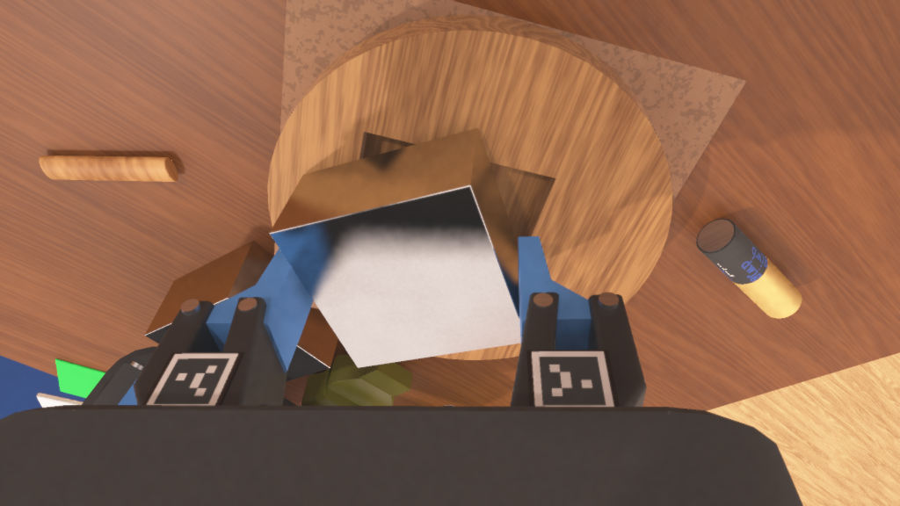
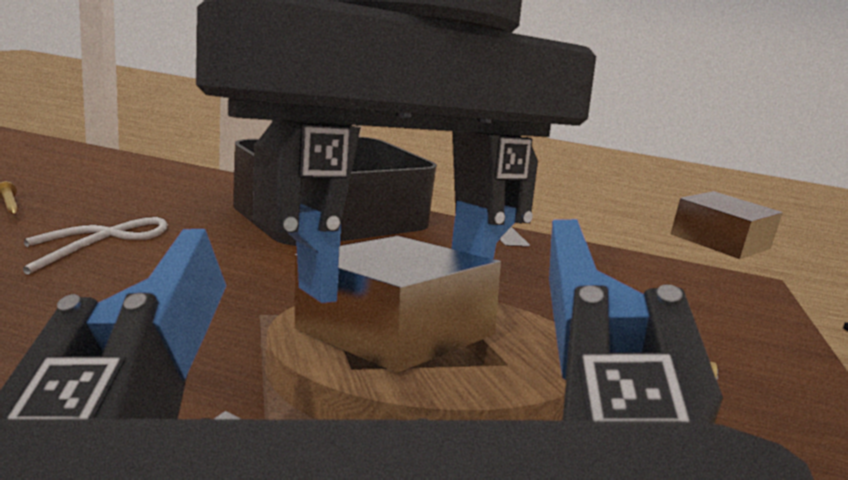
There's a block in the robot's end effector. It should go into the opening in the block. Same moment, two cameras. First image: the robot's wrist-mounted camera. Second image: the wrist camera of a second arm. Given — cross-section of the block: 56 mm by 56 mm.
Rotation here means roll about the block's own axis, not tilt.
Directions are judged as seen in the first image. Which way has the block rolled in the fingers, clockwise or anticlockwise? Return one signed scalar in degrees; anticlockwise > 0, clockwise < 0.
14

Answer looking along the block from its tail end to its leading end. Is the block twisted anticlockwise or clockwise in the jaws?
anticlockwise

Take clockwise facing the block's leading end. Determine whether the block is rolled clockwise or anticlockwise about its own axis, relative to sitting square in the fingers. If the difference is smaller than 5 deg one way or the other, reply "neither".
clockwise

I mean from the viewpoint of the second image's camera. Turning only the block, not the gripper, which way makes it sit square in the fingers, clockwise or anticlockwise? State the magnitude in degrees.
clockwise, 14 deg

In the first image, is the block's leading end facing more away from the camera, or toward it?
away
